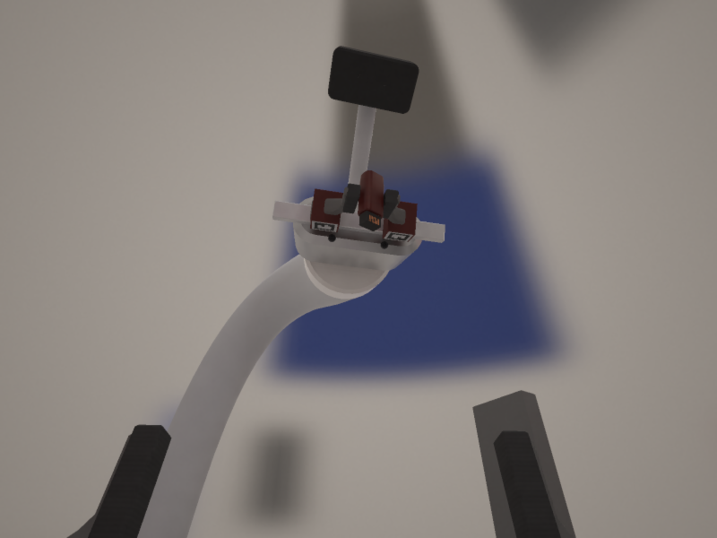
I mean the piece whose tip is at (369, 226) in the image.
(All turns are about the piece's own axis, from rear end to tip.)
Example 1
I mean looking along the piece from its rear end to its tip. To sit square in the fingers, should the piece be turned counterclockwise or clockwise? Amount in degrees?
clockwise, 28°
